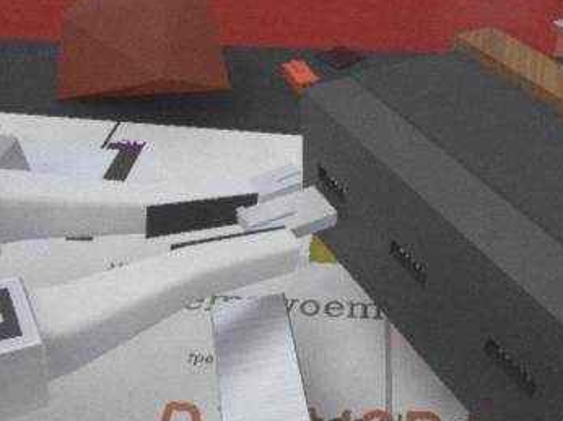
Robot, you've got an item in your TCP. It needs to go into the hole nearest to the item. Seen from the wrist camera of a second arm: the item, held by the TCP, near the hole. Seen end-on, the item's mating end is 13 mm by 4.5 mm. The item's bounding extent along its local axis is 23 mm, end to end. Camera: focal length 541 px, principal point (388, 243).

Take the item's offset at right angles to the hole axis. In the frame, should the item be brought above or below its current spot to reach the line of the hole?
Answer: Above

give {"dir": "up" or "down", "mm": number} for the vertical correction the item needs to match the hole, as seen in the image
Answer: {"dir": "up", "mm": 4.7}

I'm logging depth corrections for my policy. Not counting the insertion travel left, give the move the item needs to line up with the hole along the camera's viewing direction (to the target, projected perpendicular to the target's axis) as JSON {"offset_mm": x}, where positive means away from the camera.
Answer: {"offset_mm": -7.2}

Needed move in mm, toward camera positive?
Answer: 7.2 mm

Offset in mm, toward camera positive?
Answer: -7.2 mm
